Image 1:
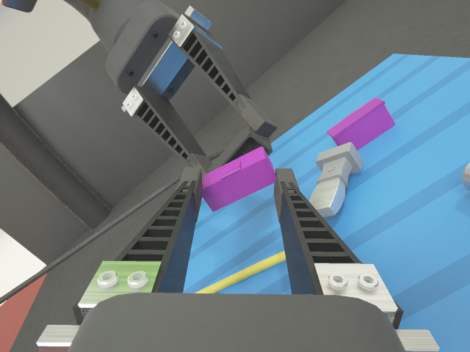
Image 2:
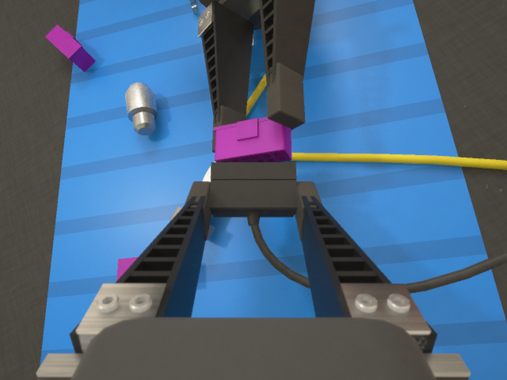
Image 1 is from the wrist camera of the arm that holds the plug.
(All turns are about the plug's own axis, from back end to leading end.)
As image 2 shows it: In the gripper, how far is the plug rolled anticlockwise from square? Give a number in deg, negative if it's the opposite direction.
-29
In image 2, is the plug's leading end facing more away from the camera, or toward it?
Toward
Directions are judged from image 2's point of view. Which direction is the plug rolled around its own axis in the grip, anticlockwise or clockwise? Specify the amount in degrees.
Clockwise, 29 degrees
